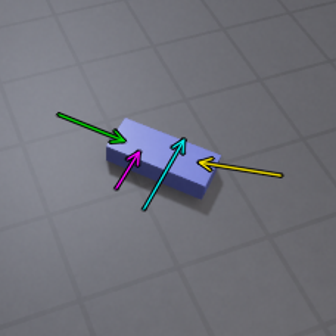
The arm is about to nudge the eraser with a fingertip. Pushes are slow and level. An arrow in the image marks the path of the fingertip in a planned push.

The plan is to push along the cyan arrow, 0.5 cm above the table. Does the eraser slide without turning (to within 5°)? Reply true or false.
false
